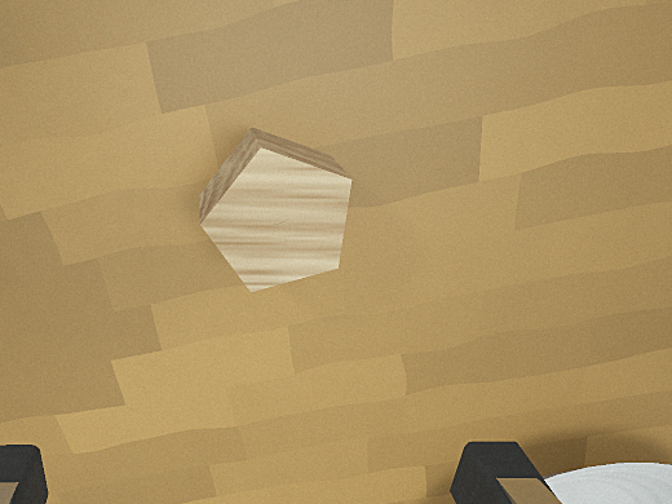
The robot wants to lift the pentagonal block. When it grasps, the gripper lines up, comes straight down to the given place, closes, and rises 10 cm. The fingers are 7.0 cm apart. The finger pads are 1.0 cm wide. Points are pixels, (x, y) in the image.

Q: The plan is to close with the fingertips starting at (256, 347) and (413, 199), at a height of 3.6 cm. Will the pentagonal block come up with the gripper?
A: No
